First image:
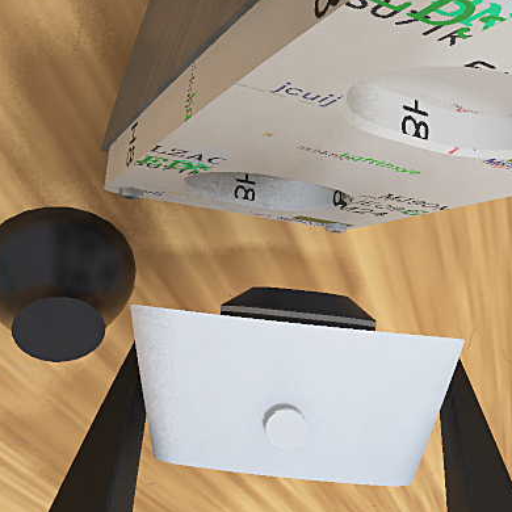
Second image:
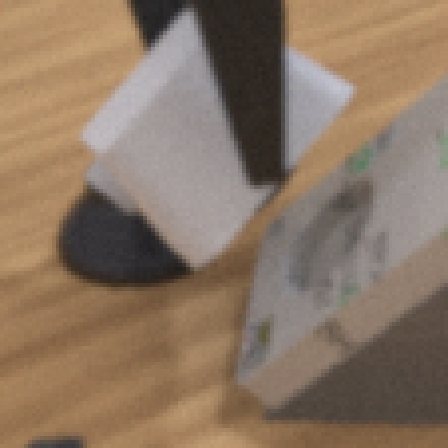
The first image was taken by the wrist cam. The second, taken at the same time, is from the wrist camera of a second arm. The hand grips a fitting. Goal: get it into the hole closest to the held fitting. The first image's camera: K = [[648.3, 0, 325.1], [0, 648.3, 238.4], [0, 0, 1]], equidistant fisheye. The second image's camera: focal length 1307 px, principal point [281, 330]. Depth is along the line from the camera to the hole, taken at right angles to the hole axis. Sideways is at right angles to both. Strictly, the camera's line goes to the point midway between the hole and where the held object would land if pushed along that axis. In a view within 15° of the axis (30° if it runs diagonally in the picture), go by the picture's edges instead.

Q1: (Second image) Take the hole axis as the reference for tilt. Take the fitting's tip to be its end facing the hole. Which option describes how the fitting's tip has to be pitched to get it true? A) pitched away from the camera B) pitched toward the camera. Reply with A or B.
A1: A
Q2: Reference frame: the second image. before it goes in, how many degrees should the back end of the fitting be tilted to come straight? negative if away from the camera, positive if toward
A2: +2°
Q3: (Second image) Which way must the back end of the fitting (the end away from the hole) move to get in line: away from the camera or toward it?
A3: Toward it
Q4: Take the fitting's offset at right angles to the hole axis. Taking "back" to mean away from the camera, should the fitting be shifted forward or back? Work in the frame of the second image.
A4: back
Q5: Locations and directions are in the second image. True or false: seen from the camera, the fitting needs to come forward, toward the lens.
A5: False
